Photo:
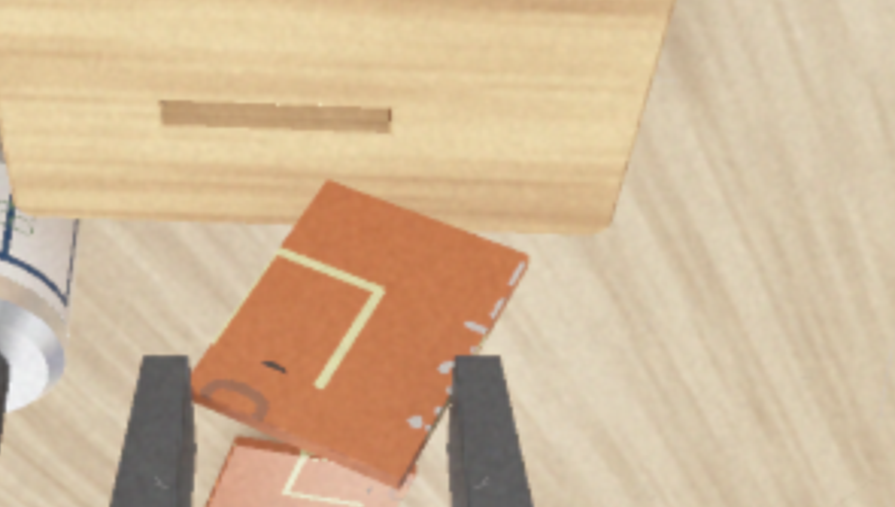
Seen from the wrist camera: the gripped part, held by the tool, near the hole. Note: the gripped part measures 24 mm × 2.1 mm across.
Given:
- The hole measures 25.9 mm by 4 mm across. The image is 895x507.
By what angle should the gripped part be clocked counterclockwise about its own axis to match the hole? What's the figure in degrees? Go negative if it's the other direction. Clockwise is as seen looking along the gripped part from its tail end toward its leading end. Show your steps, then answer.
Across its leading end, its midline runs from (327,184) to (529,260)
Matched to the hole, that would run from (328,181) to (529,263)
So it's rolled about 2° counterclockwise
Answer: -2

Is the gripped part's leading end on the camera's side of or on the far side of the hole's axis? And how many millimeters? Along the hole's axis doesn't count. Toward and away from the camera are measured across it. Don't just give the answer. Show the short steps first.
Leading end at (426,221), hole at (276,118)
Gap along the axis ≈ 14.7 mm
Pushed straight in, it lands at (423,123)
Its miss has a component of 5.7 px away from the camera
Scale that way ≈ 6.38 px/mm
Offset = 5.7 / 6.38 = 0.9 mm
Answer: 0.9 mm to the far side

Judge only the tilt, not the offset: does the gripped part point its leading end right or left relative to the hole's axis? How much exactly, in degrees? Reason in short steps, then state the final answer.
Leading end at (426,221)
30 mm back along its center line: (298,423)
If it were straight, that would be at (436,455)
The difference has a component of 137.9 px left
At about 10.25 px/mm, that's 137.9 / 10.25 = 13.5 mm
Its tail end leans asin(13.5 / 30) = 27° that way, so its leading end points right
Answer: 27° right

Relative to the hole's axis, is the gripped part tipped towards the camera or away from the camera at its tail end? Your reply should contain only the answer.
Towards
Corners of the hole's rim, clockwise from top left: (161,101), (392,110), (389,135), (162,127)
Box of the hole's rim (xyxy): [161, 101, 392, 135]
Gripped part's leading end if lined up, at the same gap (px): (273,217)
